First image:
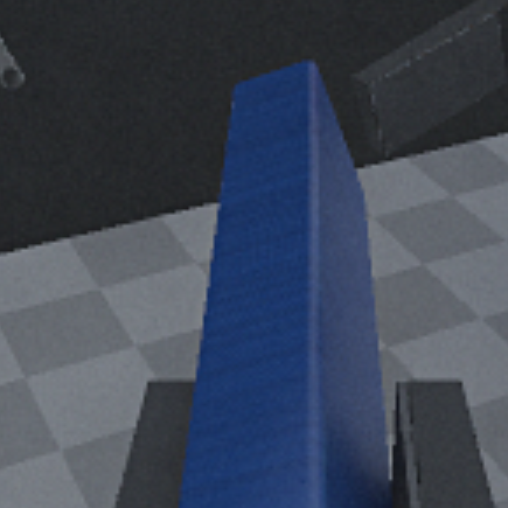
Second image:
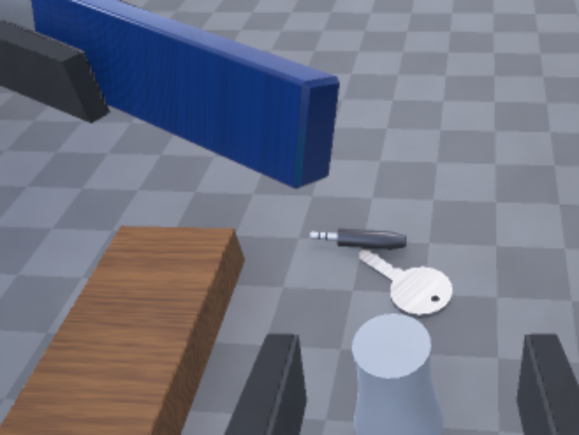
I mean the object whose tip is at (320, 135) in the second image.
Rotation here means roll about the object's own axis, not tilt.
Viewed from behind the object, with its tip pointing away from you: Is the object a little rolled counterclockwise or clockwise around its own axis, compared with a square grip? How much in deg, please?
counterclockwise, 19°

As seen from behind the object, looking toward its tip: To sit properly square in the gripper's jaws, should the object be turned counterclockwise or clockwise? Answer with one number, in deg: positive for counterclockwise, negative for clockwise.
-19

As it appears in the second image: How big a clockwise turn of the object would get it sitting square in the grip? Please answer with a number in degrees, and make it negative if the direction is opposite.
-19
